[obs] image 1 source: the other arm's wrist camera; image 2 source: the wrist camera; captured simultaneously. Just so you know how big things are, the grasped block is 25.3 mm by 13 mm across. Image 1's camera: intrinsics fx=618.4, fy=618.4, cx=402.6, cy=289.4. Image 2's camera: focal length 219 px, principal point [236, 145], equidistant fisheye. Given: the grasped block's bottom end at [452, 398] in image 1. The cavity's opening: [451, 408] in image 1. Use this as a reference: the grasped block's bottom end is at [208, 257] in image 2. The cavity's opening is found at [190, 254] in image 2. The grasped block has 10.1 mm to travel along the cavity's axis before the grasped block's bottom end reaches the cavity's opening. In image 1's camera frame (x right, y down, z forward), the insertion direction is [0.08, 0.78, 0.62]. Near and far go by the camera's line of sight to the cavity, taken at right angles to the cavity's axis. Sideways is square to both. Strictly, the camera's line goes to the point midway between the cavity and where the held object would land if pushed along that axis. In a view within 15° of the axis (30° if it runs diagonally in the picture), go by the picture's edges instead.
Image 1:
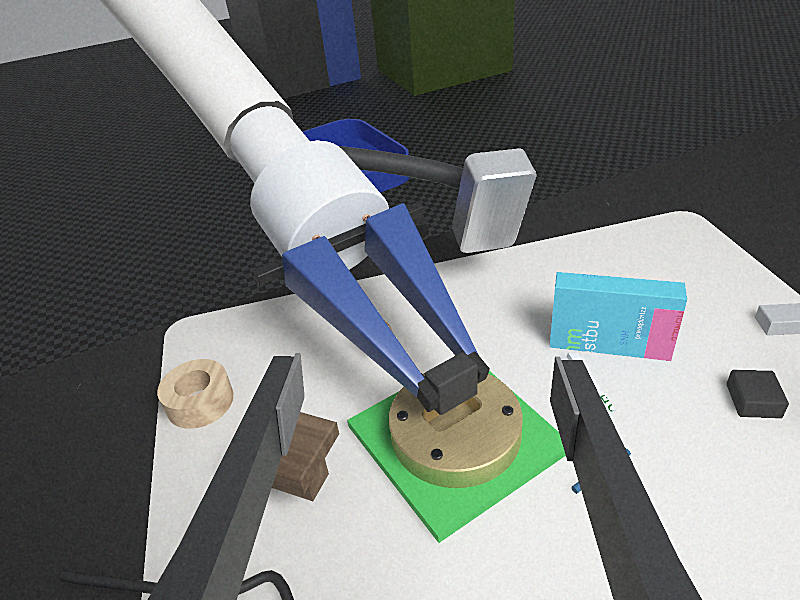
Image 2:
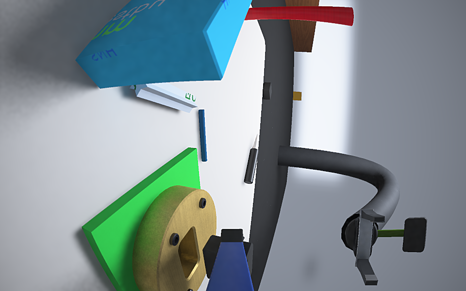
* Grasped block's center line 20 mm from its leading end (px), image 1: [451, 372]
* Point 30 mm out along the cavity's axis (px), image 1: [449, 369]
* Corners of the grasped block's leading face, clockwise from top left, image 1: [428, 402], [463, 382], [476, 394], [440, 415]
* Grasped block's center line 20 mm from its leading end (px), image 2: [244, 265]
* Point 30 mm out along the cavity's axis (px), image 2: [243, 268]
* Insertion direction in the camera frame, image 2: [-0.96, -0.09, 0.28]
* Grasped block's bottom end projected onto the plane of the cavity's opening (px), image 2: [192, 252]
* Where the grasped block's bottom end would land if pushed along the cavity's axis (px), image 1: [453, 410]
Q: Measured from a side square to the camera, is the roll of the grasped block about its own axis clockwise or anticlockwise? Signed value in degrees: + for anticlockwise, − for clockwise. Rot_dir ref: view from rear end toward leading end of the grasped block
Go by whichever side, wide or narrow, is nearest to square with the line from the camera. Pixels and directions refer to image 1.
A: 35
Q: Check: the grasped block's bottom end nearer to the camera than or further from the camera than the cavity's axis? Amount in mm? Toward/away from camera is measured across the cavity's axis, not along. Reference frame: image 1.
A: Nearer, 1.8 mm
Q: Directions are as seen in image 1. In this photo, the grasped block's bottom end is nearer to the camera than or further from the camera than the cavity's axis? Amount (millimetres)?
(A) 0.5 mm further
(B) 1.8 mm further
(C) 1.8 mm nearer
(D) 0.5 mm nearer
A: C
